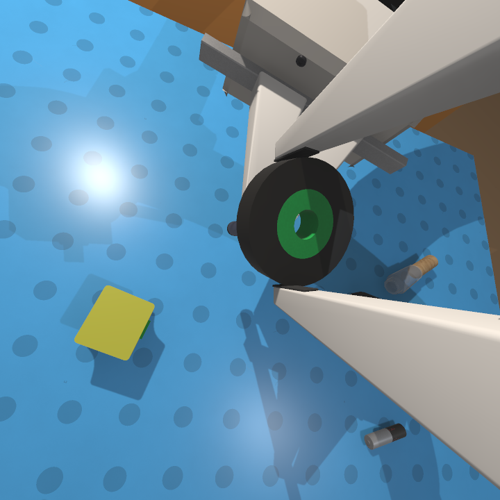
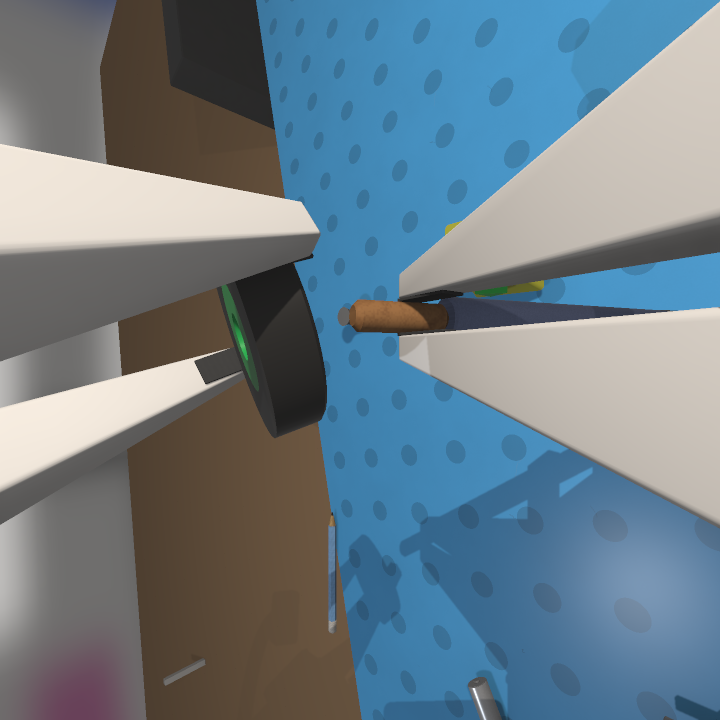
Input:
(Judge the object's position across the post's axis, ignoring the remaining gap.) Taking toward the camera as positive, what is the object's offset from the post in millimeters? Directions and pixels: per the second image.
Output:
4 mm
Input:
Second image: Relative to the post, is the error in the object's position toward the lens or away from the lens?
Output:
Toward the lens
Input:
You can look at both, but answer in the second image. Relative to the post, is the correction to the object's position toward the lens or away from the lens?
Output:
Away from the lens
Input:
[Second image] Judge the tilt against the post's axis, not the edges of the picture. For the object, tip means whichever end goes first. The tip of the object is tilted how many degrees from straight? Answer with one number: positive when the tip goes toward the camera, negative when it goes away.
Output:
-2.8°
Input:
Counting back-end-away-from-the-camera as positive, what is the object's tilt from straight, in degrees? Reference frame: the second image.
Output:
-2.8 degrees
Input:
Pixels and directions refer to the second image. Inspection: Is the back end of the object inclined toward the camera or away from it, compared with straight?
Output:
The back end is inclined 2.8° toward the camera.
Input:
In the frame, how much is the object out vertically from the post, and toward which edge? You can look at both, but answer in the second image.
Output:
2 mm, toward the bottom edge
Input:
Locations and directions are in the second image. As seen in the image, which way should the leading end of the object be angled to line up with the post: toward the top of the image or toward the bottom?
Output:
bottom
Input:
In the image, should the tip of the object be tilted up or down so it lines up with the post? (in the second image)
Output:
down
